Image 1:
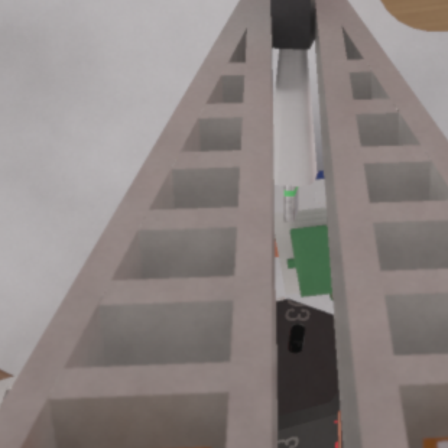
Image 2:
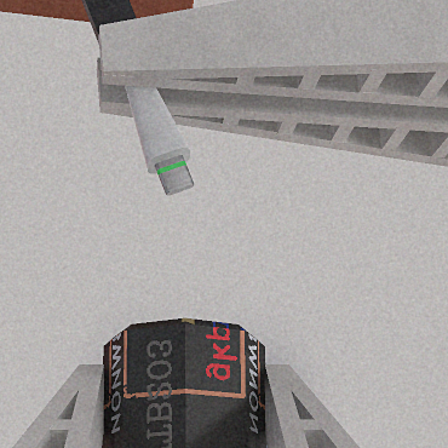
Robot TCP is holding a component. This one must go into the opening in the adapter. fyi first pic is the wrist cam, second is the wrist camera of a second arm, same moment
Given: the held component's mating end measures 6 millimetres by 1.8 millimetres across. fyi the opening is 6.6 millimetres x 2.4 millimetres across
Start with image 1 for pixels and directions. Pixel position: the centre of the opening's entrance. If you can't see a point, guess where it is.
[296, 337]
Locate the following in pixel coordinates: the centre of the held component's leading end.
[290, 216]
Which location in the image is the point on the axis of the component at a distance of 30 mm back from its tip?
[293, 27]
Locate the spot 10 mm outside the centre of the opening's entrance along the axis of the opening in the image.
[295, 296]
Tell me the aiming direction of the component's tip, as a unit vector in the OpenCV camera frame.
[-0.02, 0.97, 0.24]
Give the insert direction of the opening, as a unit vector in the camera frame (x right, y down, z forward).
[0.01, 0.83, 0.56]
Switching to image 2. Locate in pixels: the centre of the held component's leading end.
[180, 190]
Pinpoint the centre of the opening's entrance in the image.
[162, 342]
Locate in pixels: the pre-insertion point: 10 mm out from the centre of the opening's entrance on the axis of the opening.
[162, 291]
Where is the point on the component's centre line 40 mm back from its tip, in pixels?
[111, 17]
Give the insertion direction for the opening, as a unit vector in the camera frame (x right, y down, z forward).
[0.01, 0.98, -0.20]
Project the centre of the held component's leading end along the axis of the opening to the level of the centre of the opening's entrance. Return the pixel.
[180, 342]
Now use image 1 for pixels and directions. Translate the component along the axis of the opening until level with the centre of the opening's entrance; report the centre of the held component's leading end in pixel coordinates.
[296, 352]
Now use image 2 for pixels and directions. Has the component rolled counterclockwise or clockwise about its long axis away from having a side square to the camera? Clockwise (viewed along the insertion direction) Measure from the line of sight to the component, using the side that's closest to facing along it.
counterclockwise
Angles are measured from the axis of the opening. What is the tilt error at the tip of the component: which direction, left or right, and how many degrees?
Right, 20°
